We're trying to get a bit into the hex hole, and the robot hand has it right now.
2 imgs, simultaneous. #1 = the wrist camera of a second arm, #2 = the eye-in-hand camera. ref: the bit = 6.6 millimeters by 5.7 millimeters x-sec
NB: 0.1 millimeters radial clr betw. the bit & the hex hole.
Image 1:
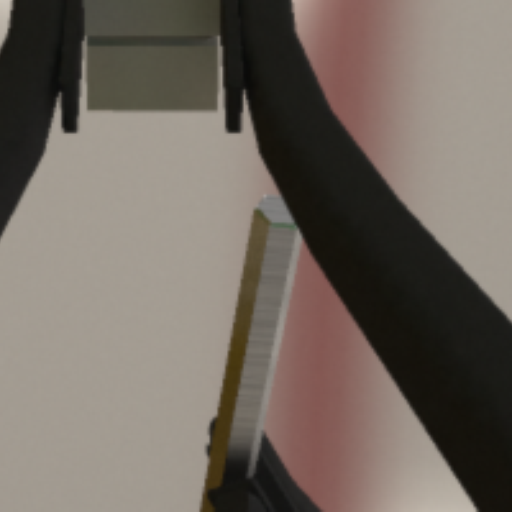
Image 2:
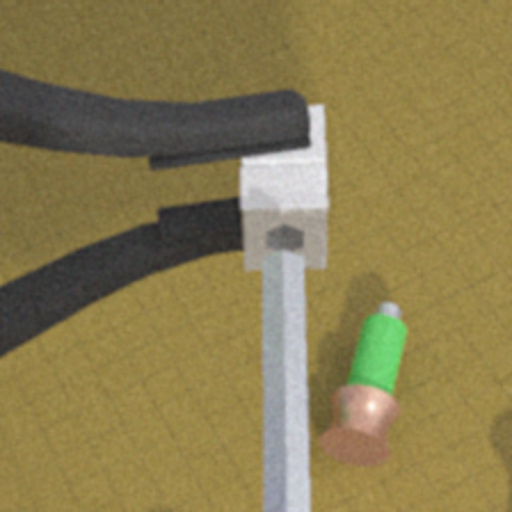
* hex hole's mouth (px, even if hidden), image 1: (152, 77)
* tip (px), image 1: (281, 209)
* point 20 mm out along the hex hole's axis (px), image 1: (153, 211)
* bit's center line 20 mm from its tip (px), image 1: (258, 327)
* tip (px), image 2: (282, 262)
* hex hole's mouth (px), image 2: (285, 239)
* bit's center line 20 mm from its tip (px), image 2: (284, 384)
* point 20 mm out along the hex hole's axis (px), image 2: (286, 337)
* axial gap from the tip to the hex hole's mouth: 19.3 mm
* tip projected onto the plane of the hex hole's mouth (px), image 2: (281, 164)
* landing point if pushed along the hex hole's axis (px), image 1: (288, 79)
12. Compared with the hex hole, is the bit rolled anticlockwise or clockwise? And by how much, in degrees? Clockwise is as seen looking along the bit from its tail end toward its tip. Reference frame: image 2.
clockwise, 1°
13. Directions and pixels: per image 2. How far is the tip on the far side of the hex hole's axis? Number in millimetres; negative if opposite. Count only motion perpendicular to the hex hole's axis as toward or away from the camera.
-15.6
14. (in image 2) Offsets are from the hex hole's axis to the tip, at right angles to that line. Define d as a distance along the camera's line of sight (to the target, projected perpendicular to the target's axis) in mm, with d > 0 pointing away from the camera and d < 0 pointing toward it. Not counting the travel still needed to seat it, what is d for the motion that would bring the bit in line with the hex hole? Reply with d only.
15.6
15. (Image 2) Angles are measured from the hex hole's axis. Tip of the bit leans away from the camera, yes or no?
No
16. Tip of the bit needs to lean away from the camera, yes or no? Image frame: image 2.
Yes
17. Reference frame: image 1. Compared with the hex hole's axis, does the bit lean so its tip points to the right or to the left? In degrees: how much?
right, 6°
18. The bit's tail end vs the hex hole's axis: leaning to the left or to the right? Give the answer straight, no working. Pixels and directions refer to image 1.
left
